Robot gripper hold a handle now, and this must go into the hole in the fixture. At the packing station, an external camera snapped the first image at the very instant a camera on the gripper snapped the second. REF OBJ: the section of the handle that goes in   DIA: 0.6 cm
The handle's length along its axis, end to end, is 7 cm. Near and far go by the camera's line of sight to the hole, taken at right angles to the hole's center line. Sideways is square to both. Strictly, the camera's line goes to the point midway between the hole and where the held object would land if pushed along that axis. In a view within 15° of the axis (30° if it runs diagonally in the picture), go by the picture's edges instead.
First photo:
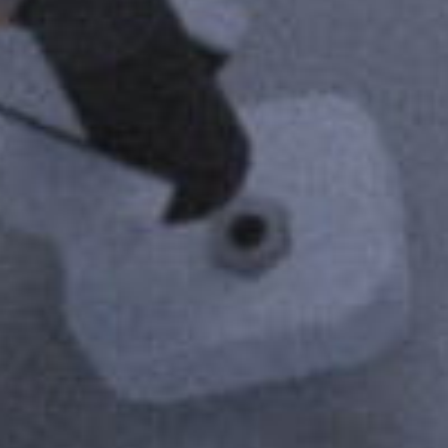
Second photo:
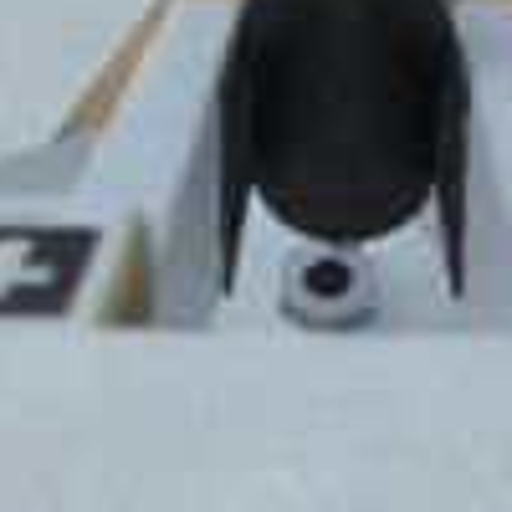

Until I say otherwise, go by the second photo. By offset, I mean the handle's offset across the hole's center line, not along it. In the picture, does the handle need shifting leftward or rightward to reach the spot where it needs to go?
It needs shifting leftward.

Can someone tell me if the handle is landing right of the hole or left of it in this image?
It's landing right of it.

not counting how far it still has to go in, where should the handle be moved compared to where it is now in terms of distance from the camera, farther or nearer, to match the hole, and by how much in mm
farther, 4 mm
